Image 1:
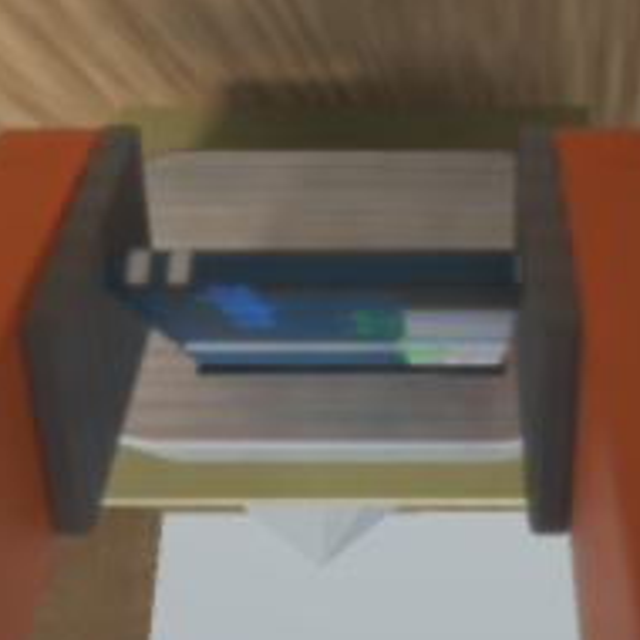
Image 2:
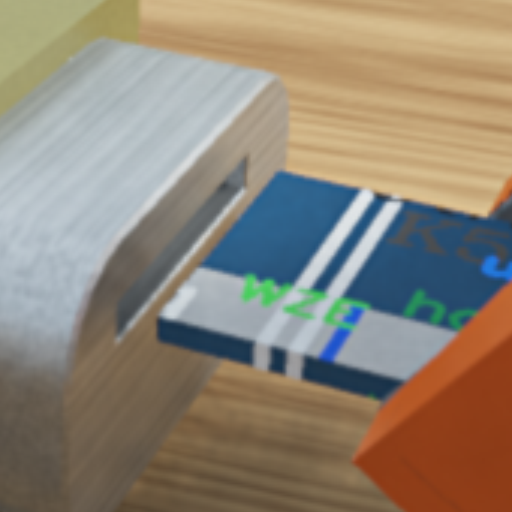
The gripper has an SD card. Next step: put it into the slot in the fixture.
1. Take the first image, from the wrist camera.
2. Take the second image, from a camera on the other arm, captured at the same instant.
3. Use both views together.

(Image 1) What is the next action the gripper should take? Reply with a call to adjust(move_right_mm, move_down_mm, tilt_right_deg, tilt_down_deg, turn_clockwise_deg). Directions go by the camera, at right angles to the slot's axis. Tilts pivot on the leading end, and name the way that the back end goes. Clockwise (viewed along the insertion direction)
adjust(0.0, -0.1, 0, 0, 0)
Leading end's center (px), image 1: (349, 349)
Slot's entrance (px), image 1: (351, 352)
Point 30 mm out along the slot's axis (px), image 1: (321, 280)
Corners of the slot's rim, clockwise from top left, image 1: (201, 332), (504, 332), (505, 373), (196, 373)
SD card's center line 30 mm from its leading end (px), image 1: (318, 274)
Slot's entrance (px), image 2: (187, 241)
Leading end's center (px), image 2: (220, 248)
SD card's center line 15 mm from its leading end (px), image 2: (415, 296)
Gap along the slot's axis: 2.7 mm
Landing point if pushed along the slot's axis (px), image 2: (187, 240)
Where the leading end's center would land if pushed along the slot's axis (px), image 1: (351, 353)

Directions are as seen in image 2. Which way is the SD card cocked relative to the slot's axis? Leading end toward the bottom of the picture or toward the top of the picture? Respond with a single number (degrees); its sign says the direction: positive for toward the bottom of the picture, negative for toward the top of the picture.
0
